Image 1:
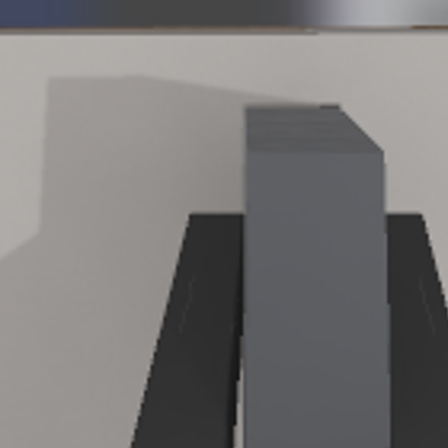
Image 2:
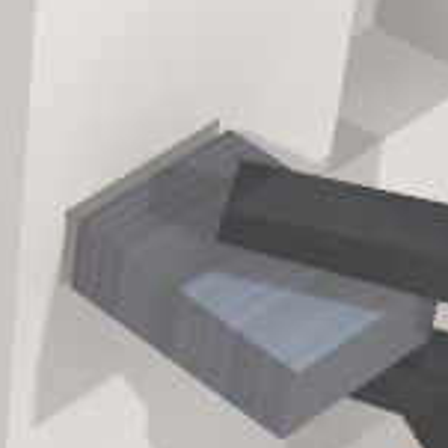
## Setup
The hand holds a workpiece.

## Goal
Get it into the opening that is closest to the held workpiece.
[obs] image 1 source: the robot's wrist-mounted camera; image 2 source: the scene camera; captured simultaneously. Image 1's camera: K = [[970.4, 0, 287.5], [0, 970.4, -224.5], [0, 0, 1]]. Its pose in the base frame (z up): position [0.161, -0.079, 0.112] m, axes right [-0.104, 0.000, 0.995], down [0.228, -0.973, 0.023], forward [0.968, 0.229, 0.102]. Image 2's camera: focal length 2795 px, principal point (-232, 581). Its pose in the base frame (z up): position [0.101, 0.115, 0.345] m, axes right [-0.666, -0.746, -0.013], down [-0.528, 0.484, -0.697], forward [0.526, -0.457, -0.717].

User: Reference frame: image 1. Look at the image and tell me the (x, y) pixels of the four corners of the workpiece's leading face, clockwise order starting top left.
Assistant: (245, 109), (340, 108), (343, 368), (242, 370)

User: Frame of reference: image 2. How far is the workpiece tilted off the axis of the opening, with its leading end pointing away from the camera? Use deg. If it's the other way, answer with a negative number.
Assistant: -2

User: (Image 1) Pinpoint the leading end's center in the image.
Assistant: (293, 235)

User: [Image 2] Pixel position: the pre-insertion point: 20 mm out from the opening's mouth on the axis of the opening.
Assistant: (260, 276)

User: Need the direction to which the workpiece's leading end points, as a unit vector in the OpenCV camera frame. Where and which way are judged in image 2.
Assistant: [-0.66, -0.57, 0.49]

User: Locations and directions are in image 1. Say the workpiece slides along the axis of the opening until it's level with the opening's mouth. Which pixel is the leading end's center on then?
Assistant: (291, 232)

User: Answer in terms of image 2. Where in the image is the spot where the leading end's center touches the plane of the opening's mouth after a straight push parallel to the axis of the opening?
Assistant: (140, 201)

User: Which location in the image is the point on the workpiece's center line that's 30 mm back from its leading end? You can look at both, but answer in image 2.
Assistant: (331, 332)

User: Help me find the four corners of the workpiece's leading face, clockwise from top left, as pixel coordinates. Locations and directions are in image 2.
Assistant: (79, 219), (229, 128), (216, 195), (69, 286)

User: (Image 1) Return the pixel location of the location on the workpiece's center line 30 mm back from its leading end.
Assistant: (312, 317)

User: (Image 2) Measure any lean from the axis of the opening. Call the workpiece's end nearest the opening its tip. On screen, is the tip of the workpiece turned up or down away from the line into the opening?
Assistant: up

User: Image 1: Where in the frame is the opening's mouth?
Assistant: (291, 232)

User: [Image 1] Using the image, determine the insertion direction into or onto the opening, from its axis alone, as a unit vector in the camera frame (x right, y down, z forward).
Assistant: [-0.10, 0.23, 0.97]

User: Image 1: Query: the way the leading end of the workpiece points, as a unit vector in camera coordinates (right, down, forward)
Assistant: [-0.05, 0.23, 0.97]

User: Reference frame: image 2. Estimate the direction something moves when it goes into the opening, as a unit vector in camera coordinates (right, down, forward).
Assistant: [-0.67, -0.53, 0.53]

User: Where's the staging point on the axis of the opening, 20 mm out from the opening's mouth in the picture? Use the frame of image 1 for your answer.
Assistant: (314, 280)

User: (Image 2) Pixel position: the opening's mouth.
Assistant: (140, 201)

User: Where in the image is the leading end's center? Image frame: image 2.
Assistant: (149, 207)
